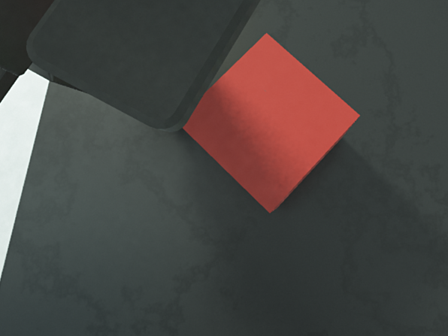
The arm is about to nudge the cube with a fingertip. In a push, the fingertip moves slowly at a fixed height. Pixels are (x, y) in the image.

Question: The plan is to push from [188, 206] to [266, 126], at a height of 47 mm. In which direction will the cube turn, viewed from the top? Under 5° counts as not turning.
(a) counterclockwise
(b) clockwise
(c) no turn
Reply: c
